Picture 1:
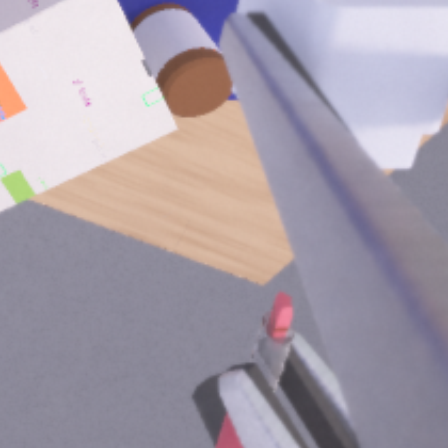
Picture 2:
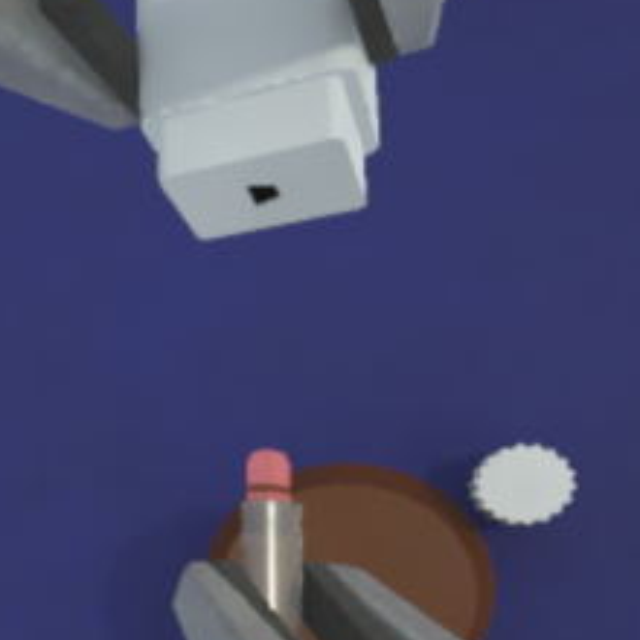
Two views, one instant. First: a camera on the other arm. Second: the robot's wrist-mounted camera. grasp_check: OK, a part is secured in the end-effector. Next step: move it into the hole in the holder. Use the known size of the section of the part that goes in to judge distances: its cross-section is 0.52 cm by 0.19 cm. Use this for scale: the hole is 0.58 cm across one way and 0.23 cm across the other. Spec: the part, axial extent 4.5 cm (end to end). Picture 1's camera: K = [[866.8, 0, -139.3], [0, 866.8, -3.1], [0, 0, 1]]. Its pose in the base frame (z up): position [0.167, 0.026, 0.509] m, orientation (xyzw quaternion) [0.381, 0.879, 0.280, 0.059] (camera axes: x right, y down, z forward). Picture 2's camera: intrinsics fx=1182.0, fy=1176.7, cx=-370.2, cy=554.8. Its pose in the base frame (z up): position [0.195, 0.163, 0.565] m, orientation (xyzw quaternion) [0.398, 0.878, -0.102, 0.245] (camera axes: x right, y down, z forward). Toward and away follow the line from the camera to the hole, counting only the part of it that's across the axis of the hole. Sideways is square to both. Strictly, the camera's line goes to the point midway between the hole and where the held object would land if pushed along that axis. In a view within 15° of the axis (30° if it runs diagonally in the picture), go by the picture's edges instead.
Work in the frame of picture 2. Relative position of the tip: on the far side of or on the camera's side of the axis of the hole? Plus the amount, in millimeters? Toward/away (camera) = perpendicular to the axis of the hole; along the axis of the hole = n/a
camera's side, 4 mm
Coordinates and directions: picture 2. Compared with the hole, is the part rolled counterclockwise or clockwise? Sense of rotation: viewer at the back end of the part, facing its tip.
counterclockwise
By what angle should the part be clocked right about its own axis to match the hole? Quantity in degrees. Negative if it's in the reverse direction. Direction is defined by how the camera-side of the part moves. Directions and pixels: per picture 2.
21
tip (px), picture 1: (286, 300)
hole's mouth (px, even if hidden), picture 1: (315, 124)
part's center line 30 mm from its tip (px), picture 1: (241, 438)
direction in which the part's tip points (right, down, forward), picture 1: [0.04, -0.90, -0.43]
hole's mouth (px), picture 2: (264, 193)
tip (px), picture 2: (271, 452)
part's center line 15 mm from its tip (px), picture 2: (272, 603)
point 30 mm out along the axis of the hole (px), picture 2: (278, 474)
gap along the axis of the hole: 28 mm
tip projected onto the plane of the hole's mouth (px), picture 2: (257, 178)
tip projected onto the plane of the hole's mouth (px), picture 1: (331, 143)
